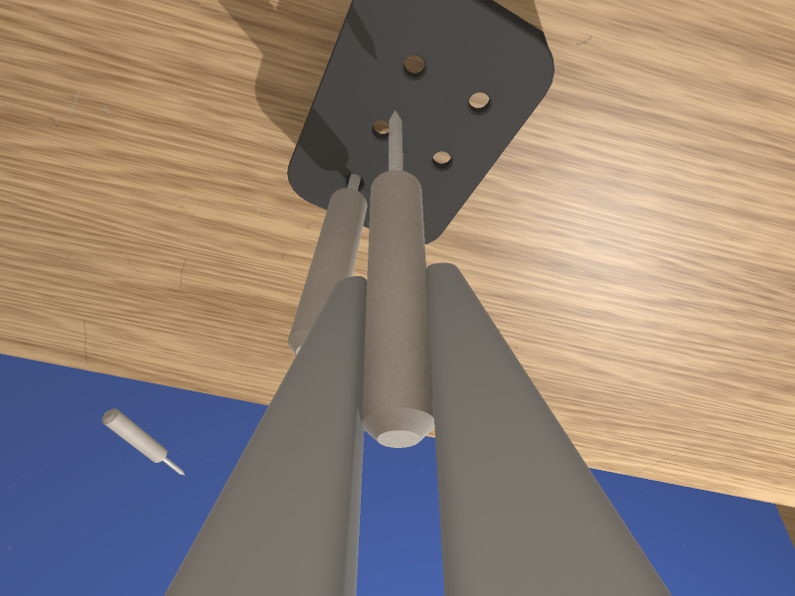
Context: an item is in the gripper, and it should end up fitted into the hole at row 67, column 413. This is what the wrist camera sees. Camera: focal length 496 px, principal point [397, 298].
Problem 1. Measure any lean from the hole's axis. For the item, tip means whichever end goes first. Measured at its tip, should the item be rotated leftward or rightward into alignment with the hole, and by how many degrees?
Rightward, 6°
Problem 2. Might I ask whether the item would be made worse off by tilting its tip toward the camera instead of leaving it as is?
Yes
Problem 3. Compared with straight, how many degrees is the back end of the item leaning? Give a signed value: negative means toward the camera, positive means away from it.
+4°
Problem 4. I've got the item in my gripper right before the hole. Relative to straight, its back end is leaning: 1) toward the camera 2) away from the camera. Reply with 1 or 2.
2
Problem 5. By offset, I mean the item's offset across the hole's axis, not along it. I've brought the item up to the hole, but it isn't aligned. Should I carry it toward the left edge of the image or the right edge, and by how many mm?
The right edge, 2 mm
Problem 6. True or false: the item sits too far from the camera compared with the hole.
True
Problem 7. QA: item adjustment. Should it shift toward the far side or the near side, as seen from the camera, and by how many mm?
Near side, 7 mm
